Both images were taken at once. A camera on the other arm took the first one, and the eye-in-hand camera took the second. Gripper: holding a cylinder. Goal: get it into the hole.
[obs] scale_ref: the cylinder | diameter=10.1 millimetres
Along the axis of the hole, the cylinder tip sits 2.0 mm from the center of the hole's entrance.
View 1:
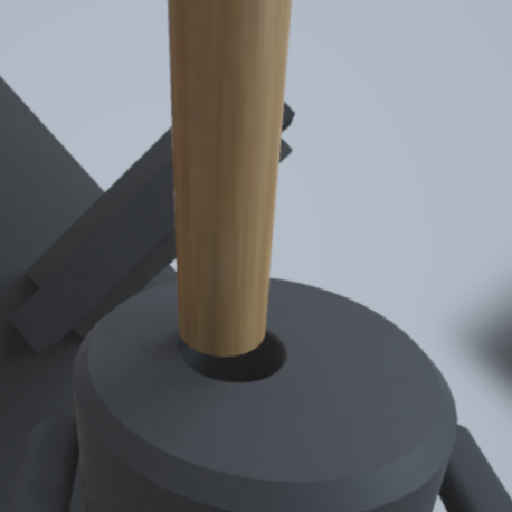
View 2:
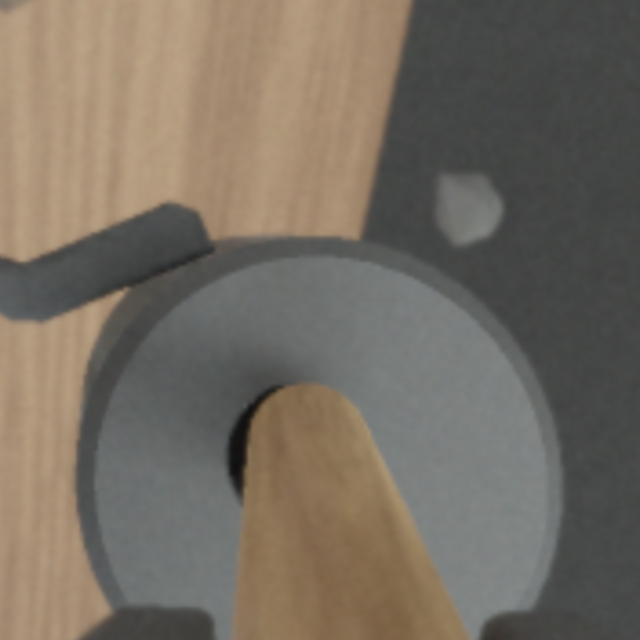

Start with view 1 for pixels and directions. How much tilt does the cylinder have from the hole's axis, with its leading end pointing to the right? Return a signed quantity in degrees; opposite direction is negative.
1

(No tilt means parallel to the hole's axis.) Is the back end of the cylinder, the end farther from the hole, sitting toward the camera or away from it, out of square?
Toward the camera

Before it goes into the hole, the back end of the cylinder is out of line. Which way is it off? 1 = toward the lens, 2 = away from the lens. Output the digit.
1

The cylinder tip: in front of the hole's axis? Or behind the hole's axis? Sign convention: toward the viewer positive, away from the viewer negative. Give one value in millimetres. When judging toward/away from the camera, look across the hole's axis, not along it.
-1

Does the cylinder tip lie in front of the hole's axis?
no
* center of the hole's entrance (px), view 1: (231, 347)
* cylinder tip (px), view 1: (221, 327)
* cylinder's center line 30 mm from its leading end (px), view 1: (227, 45)
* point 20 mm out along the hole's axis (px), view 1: (242, 177)
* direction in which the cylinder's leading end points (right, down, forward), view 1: [0.04, 0.88, 0.47]
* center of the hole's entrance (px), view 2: (297, 458)
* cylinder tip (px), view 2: (308, 443)
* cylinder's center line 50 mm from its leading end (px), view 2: (336, 592)
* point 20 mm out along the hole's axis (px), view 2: (336, 500)
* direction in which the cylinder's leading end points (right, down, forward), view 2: [0.14, 0.09, 0.99]
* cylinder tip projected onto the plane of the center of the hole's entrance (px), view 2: (305, 440)
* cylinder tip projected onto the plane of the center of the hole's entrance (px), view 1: (220, 342)
